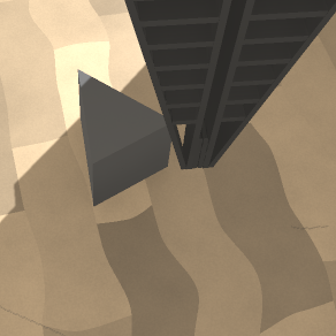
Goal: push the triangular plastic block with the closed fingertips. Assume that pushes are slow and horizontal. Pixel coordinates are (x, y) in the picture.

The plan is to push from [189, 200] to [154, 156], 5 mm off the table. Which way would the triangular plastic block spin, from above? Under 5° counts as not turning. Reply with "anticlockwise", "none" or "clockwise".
anticlockwise
